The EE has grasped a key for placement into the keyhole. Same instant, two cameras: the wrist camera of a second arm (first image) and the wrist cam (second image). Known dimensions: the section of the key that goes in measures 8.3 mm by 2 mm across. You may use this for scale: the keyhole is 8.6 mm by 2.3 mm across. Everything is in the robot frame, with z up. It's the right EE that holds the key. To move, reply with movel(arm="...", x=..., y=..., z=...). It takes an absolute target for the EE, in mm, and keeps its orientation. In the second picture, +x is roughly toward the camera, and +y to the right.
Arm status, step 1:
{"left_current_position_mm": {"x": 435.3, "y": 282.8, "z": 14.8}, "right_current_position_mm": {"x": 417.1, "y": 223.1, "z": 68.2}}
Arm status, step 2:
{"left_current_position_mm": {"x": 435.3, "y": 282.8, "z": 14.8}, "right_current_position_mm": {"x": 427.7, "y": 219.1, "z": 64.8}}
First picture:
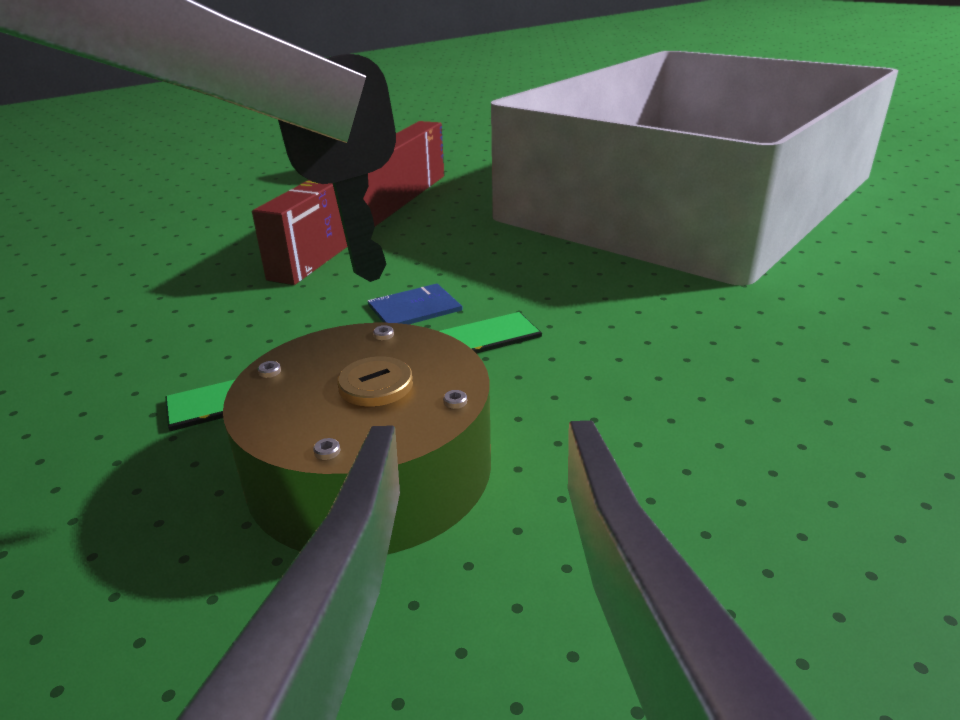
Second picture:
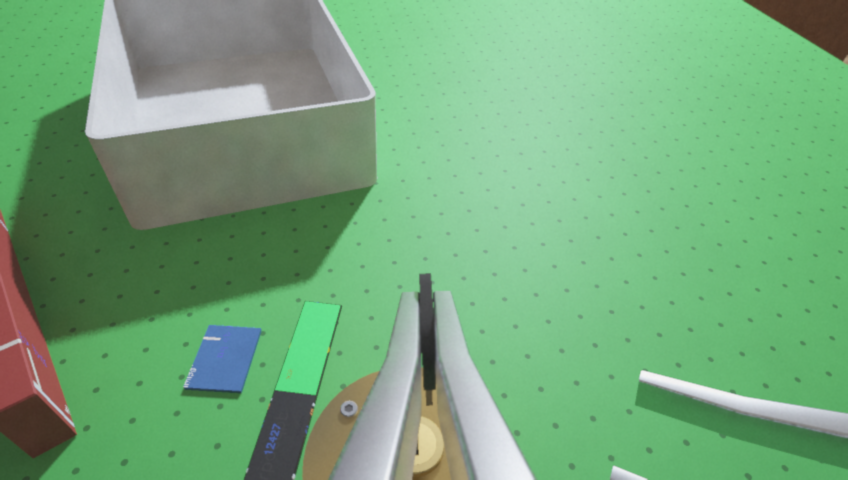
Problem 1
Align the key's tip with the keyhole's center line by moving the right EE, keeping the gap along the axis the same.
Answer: movel(arm="right", x=429.2, y=215.9, z=64.8)
